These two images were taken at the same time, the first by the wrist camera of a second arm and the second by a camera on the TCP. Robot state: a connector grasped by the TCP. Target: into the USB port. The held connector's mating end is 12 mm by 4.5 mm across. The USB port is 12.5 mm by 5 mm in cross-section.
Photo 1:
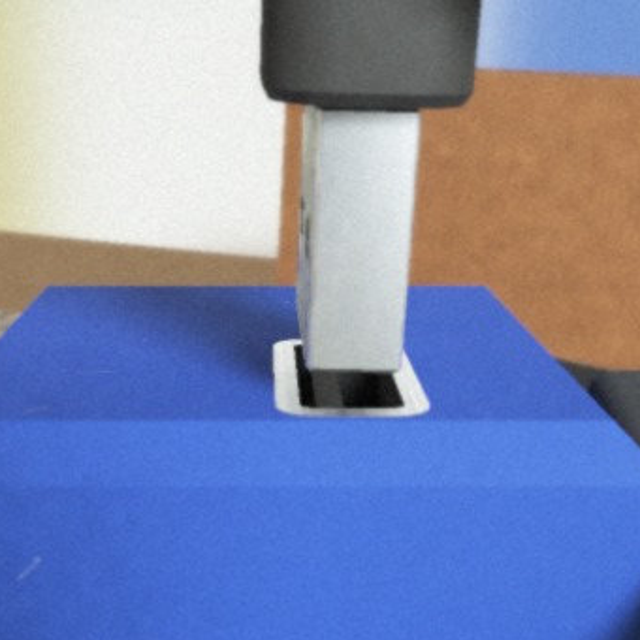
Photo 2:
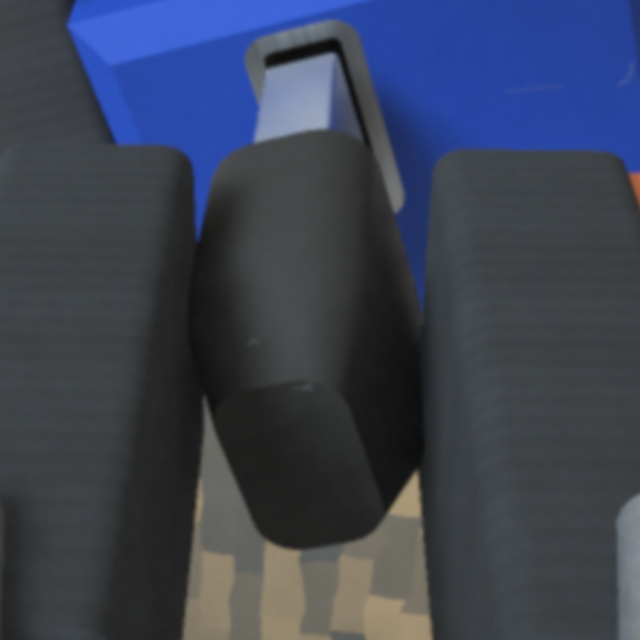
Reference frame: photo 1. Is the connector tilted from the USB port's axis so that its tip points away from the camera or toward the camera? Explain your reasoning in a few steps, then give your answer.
Tip at (343, 338)
10 mm back along its center line: (355, 137)
If it were straight, that would be at (348, 136)
The difference has a component of 0.6 px toward the camera
At about 1.42 px/mm, that's 0.6 / 1.42 = 0.4 mm
Its back end leans asin(0.4 / 10) = 2° that way, so its tip points away from the camera
So: away

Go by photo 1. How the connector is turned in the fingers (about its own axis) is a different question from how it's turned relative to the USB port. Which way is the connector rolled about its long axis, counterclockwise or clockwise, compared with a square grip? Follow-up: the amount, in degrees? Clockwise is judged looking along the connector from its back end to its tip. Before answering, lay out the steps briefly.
Across its tip, its midline runs from (300, 337) to (387, 339)
Square in the fingers, that would run from (301, 333) to (386, 342)
So it's rolled about 17° counterclockwise
So: 17° counterclockwise

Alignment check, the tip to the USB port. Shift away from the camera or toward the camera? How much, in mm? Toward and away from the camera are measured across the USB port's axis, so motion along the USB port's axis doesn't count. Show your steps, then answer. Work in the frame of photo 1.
Photo 1: tip at (343, 338), USB port at (344, 373)
Photo 2: tip at (327, 144), USB port at (327, 131)
Let g be the gap along the axis, d the offset away from photo 1's camera, and s the offset to the right in photo 1
s ≈ -0.1 mm
In photo 1 it looks 1.8 mm out along the axis: 0.96 g + 0.26 d = 1.8
In photo 2 it looks 0.9 mm out along the axis: 0.5 g + 0.85 d + 0.17 s = 0.9
Solving: g = 1.9 mm, d = 0.0 mm
So: 0.0 mm

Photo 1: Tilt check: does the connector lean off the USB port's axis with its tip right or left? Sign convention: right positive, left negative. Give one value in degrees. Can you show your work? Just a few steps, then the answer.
Tip at (343, 338)
10 mm back along its center line: (355, 137)
If it were straight, that would be at (348, 136)
The difference has a component of 6.5 px right
At about 20.75 px/mm, that's 6.5 / 20.75 = 0.3 mm
Its back end leans asin(0.3 / 10) = 2° that way, so its tip points left
So: -2

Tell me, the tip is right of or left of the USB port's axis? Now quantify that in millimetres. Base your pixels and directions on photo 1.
0.1 mm left
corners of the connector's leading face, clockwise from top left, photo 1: (295, 307), (375, 309), (402, 375), (305, 373)
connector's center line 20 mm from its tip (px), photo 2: (311, 333)
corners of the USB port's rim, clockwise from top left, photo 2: (261, 54), (339, 35), (388, 202), (315, 218)
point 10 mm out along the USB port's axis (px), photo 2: (326, 217)
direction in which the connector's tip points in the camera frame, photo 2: [0.05, -0.56, 0.83]
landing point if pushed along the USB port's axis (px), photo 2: (327, 129)
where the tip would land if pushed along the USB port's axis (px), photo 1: (342, 374)
